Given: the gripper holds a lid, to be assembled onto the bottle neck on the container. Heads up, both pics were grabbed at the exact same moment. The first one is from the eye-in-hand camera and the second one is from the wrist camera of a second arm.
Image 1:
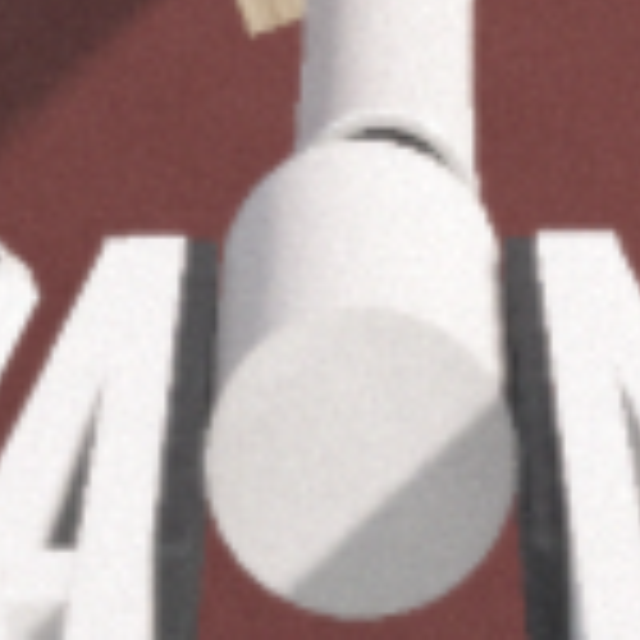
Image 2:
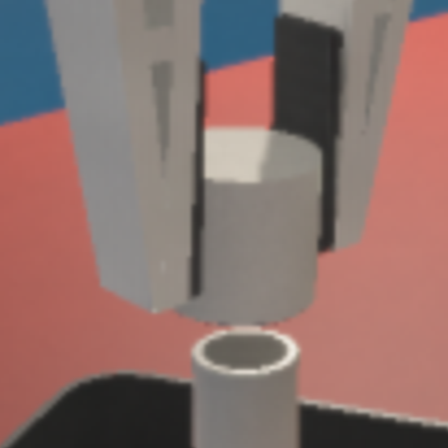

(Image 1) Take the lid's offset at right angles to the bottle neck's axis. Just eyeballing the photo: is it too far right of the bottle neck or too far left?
It's too far left.
